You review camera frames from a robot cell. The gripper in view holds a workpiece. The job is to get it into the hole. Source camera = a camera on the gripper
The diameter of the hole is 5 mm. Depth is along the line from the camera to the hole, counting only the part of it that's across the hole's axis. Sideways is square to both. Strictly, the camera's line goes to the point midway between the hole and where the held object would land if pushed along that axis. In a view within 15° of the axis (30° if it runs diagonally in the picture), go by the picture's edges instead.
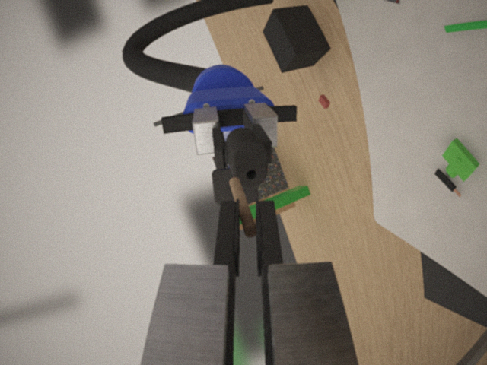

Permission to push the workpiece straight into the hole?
No. Swing the workpiece's tail end 2.2° right, pivoting on its tip. Move the workpiece 8 mm right and 4 mm to the far side. Then push it straight in.
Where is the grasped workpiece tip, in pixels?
(234, 181)
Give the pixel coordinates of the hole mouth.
(251, 174)
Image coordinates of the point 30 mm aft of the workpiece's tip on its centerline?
(250, 229)
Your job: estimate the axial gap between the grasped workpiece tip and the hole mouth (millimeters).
5 mm
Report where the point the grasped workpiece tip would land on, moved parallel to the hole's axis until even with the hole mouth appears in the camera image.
(232, 175)
